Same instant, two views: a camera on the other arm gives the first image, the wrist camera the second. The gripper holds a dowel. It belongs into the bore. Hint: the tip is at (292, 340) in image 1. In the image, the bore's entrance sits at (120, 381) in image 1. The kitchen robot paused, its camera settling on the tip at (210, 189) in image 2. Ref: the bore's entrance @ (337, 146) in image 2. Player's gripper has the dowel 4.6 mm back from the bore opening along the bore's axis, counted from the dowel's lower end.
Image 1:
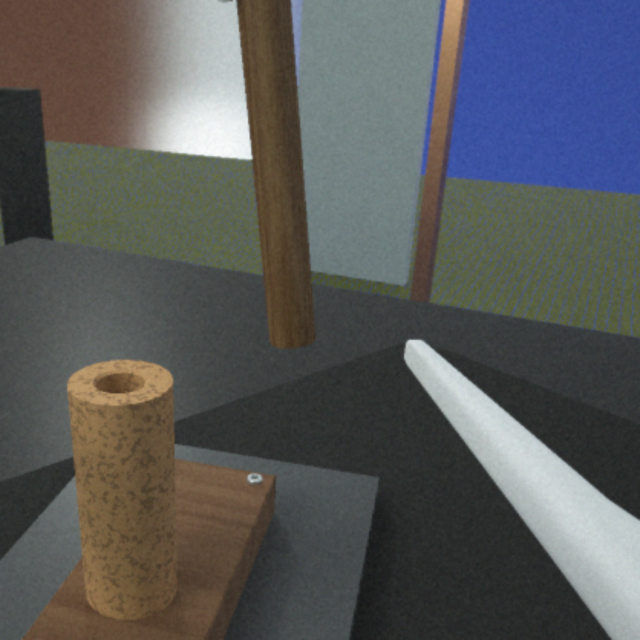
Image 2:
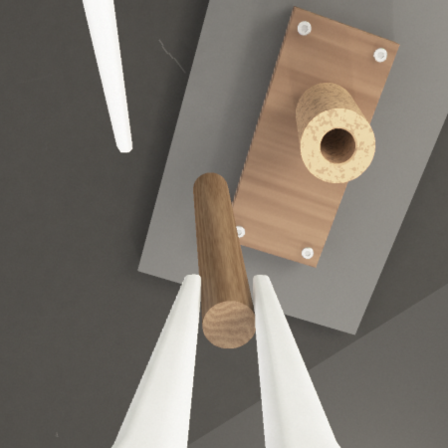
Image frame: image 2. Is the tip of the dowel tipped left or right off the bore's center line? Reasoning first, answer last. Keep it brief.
Tip at (210, 189)
50 mm back along its center line: (219, 253)
If it were straight, that would be at (193, 246)
The difference has a component of 26.1 px right
At about 4.21 px/mm, that's 26.1 / 4.21 = 6.2 mm
Its back end leans asin(6.2 / 50) = 7° that way, so its tip points left
Final answer: Left
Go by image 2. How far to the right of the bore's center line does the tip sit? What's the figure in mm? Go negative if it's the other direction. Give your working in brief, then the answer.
Tip at (210, 189), bore at (337, 146)
Gap along the axis ≈ 4.6 mm
Pushed straight in, it lands at (211, 185)
Its miss has a component of 126.1 px left
Scale that way ≈ 3.3 px/mm
Offset = 126.1 / 3.3 = 38.2 mm
Final answer: -38.2
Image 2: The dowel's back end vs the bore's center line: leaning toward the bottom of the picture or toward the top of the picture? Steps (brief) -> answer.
Tip at (210, 189)
50 mm back along its center line: (219, 253)
If it were straight, that would be at (193, 246)
The difference has a component of 7.1 px toward the bottom of the picture
At about 3.96 px/mm, that's 7.1 / 3.96 = 1.8 mm
Its back end leans asin(1.8 / 50) = 2° that way, so its tip points toward the top of the picture
Final answer: Down
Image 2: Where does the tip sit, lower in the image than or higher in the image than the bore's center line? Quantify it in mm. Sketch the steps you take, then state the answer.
Tip at (210, 189), bore at (337, 146)
Gap along the axis ≈ 4.6 mm
Pushed straight in, it lands at (211, 185)
Its miss has a component of 38.7 px toward the bottom of the picture
Scale that way ≈ 3.26 px/mm
Offset = 38.7 / 3.26 = 11.9 mm
Final answer: 11.9 mm lower
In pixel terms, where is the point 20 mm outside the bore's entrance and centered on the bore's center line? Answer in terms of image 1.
(115, 292)
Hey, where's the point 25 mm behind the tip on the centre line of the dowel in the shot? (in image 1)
(283, 232)
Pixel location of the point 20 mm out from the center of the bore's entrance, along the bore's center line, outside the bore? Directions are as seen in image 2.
(343, 162)
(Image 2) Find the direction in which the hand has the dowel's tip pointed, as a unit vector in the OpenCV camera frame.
[-0.13, -0.44, 0.89]
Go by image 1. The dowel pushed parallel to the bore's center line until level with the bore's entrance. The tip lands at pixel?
(291, 358)
